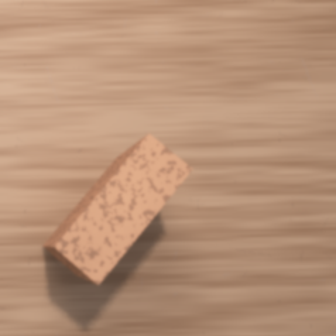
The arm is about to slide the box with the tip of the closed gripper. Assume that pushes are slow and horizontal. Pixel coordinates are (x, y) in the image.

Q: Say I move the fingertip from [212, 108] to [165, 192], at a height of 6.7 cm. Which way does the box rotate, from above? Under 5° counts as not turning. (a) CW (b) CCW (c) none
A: a
